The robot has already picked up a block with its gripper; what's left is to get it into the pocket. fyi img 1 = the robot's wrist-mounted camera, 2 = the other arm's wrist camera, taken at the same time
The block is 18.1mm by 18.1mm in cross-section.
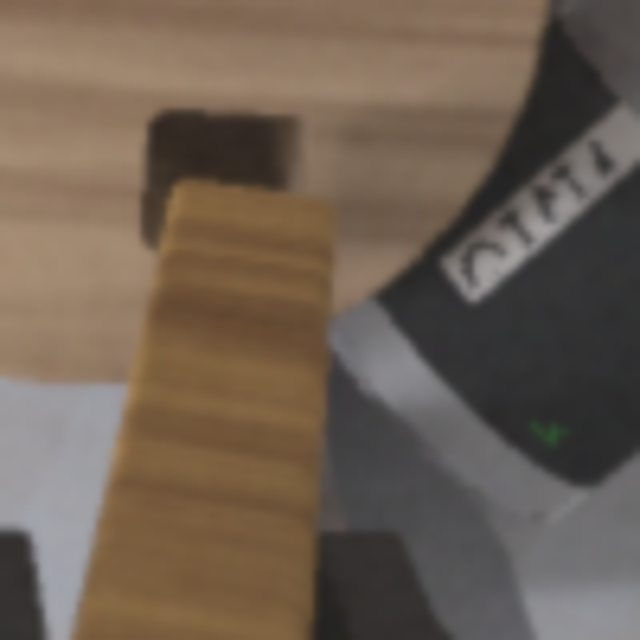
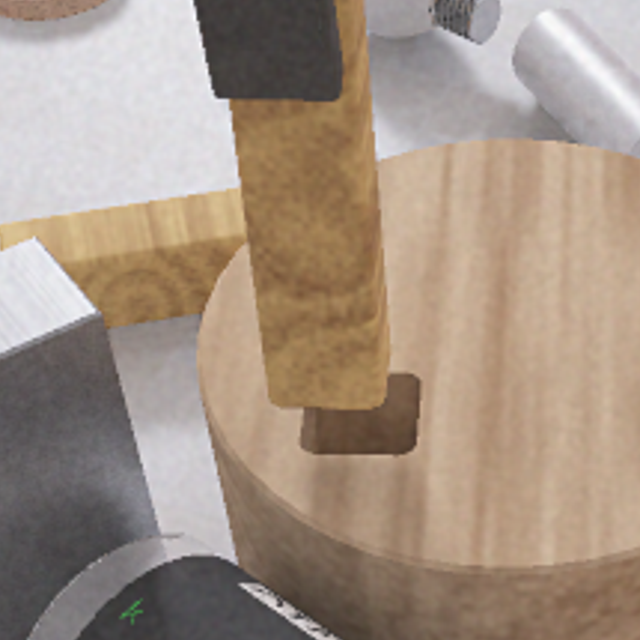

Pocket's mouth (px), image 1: (225, 185)
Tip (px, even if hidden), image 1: (249, 257)
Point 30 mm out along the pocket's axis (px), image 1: (249, 327)
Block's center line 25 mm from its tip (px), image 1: (231, 381)
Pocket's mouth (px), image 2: (361, 412)
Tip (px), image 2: (331, 378)
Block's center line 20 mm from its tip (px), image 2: (319, 266)
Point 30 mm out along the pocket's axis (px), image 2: (343, 267)
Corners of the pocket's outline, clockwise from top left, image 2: (308, 370), (422, 372), (415, 455), (297, 453)
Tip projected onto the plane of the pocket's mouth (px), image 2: (337, 421)
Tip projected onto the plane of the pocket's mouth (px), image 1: (242, 215)
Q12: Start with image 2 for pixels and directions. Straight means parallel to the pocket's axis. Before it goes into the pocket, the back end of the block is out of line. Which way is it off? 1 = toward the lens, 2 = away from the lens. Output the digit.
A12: 2
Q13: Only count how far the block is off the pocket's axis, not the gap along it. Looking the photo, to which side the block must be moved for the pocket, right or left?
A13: Right
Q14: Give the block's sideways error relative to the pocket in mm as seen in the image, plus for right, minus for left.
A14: -4.0 mm
